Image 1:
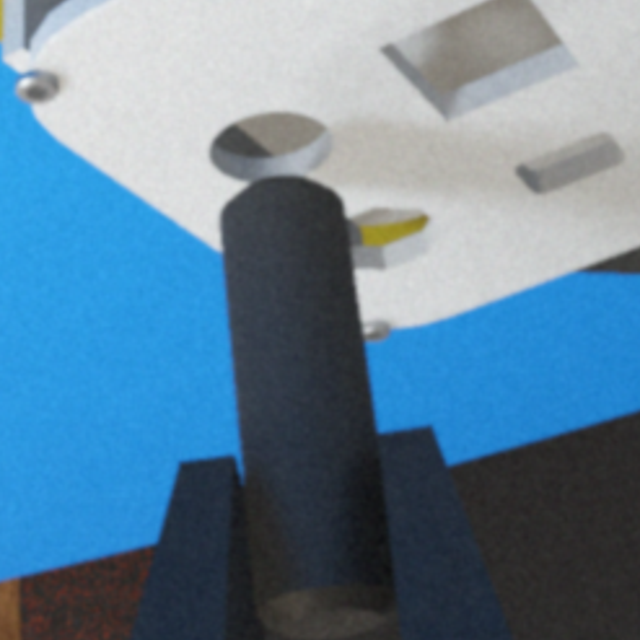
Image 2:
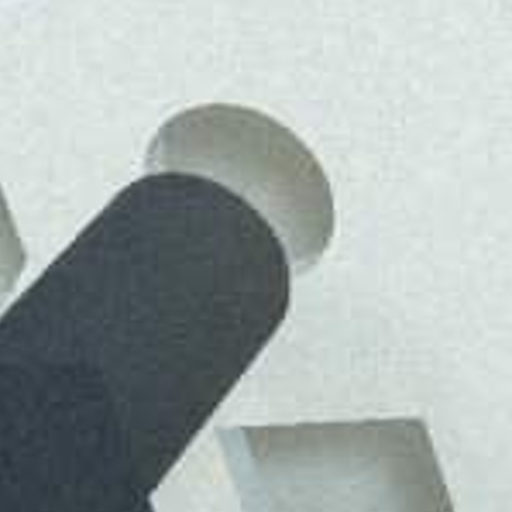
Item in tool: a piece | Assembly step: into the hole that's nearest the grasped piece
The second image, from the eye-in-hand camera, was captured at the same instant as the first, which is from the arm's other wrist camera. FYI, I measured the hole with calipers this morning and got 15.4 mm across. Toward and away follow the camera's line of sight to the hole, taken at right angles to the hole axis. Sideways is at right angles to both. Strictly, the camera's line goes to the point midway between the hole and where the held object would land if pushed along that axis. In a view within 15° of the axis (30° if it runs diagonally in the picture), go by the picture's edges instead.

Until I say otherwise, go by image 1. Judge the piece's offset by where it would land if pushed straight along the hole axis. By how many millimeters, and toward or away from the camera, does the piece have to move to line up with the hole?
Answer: 0.8 mm away from the camera.
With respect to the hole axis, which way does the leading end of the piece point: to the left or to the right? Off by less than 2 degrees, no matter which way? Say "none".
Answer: none
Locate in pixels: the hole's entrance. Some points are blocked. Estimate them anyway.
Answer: [271, 149]
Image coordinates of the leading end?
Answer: [280, 200]
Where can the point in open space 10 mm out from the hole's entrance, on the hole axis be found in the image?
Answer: [279, 218]
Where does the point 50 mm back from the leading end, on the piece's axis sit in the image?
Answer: [329, 612]
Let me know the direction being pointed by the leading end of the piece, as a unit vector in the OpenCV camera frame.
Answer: [-0.09, -0.85, 0.52]
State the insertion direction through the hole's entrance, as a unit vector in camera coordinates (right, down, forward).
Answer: [-0.09, -0.85, 0.52]
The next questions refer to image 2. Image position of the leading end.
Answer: [203, 252]
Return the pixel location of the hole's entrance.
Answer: [236, 196]
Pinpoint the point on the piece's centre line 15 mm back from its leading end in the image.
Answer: [116, 355]
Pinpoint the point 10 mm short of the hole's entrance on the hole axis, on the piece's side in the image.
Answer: [183, 257]
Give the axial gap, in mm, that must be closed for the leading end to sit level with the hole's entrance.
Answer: 8.0 mm
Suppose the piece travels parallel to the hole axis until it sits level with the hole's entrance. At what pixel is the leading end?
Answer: [246, 203]
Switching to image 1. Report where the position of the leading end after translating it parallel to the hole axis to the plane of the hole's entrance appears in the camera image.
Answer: [273, 145]
